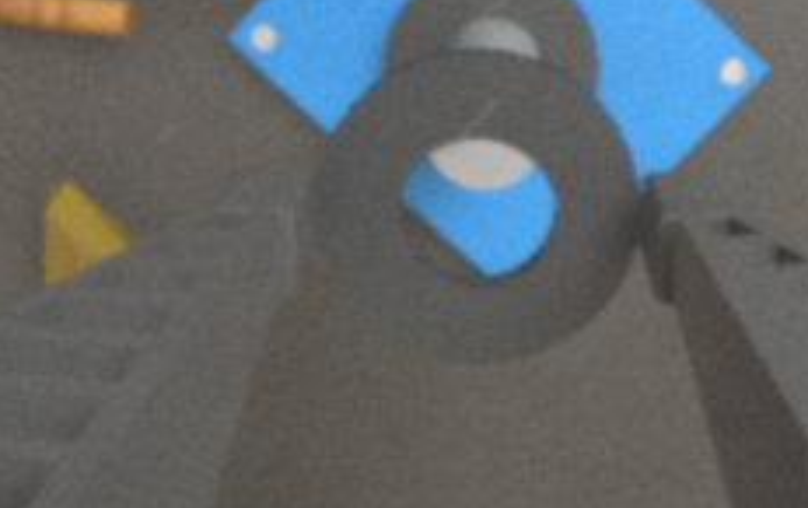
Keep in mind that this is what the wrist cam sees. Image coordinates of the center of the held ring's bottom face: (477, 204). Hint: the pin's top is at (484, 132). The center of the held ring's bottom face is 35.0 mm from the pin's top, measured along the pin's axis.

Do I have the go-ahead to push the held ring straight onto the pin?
Yes. It's lined up and straight, so push it straight on.
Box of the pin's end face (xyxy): [424, 73, 544, 188]
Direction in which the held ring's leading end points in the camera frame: [-0.02, -0.13, 0.99]
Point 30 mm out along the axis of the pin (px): (478, 190)
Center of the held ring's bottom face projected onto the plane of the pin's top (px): (484, 134)
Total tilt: 1 degree
